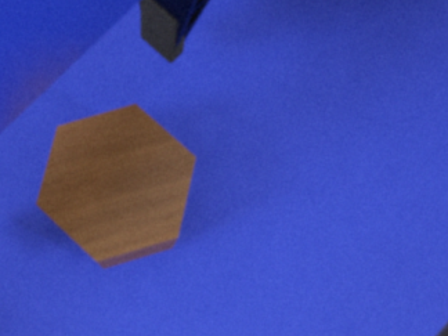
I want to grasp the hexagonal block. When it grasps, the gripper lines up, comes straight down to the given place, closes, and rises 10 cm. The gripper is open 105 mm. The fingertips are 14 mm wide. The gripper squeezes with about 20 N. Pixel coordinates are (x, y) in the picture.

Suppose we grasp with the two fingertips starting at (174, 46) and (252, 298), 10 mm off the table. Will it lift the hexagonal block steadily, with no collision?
No.
